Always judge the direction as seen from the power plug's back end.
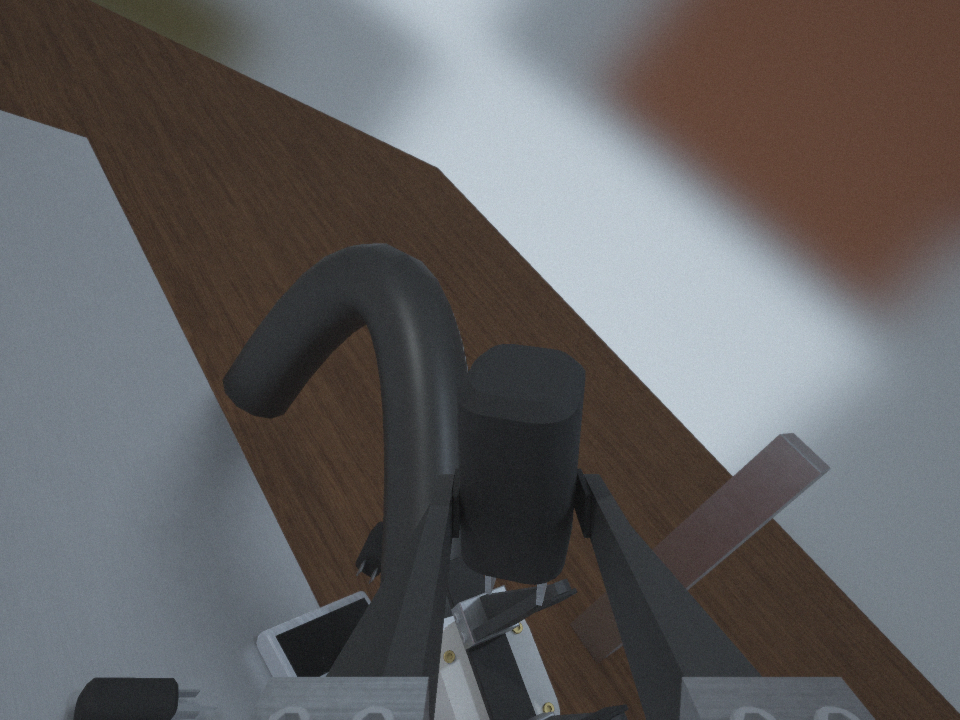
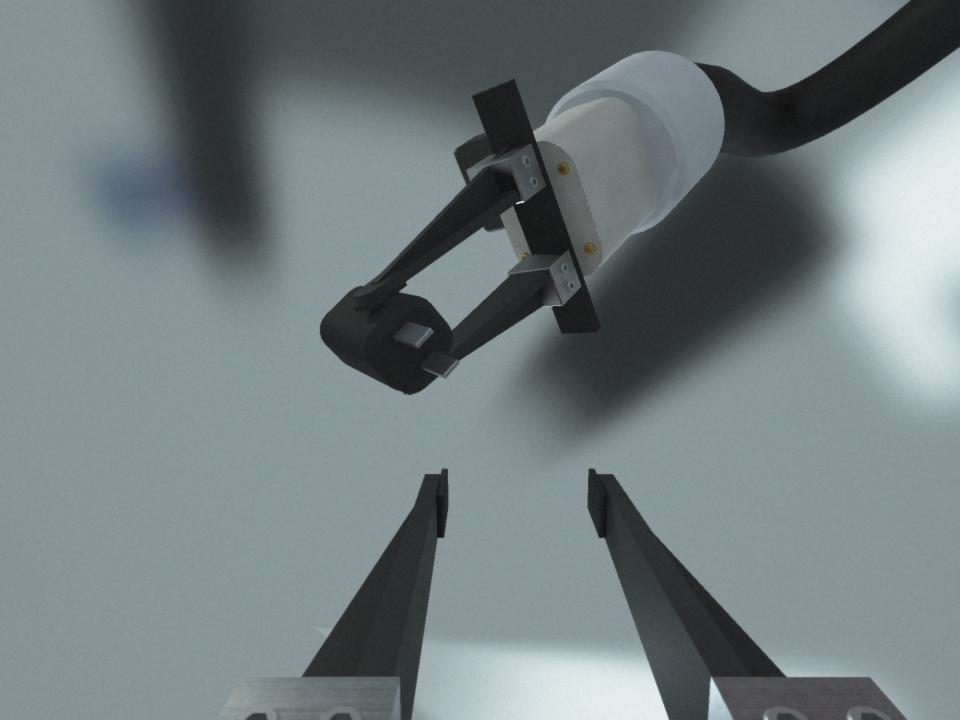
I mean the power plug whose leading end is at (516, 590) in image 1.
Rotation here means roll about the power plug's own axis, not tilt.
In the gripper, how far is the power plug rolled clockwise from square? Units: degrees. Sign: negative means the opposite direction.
15
